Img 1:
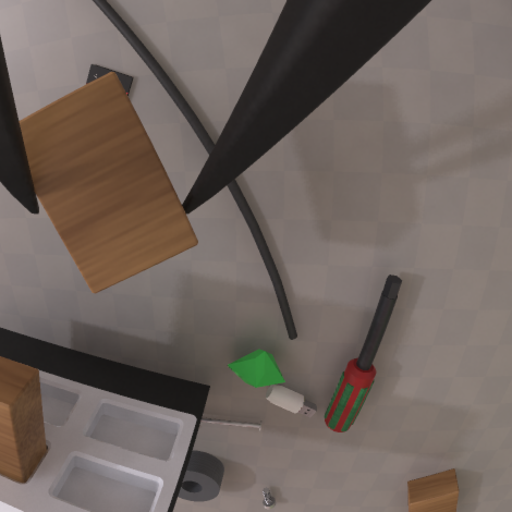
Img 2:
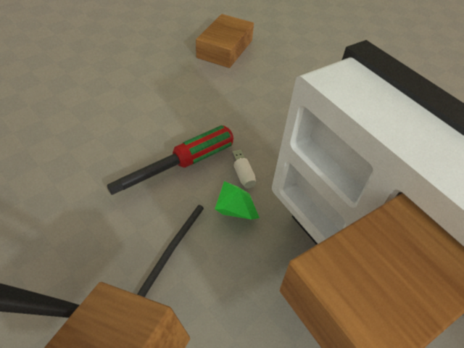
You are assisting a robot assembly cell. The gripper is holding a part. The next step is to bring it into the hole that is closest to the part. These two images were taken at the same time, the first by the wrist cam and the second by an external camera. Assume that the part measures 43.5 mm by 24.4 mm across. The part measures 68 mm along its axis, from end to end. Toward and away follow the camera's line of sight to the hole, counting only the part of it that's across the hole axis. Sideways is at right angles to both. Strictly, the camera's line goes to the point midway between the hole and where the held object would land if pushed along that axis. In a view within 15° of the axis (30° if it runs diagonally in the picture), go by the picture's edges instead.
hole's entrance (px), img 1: [134, 428]
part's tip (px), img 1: [142, 258]
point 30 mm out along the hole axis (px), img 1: [139, 390]
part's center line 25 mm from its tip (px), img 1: [114, 203]
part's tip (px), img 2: [144, 308]
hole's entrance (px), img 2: [308, 205]
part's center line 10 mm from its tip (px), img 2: [130, 328]
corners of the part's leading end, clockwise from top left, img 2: [101, 281], [170, 306], [190, 336], [123, 309]
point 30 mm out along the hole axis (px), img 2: [265, 229]
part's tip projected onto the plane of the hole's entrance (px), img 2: [313, 213]
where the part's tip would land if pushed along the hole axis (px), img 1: [126, 423]
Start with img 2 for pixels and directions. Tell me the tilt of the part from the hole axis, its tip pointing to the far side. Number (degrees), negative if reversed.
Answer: 15
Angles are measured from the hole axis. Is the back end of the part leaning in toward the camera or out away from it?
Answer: toward
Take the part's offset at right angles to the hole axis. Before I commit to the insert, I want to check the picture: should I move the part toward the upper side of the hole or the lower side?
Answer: Move it toward the upper side in the picture.
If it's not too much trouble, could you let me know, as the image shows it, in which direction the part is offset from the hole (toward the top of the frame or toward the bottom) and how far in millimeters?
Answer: Toward the bottom of the frame, 5.1 mm
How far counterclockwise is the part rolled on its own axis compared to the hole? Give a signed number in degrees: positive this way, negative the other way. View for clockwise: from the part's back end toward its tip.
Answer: 24
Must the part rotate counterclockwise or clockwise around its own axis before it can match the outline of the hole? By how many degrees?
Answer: clockwise, 24°
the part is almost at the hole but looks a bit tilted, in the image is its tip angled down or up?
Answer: its tip is angled up.
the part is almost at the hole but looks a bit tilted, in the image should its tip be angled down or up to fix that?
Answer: its tip should be angled down.
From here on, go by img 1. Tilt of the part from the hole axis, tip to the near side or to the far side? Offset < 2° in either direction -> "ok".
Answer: near side
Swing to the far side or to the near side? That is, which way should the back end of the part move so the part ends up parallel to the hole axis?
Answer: near side
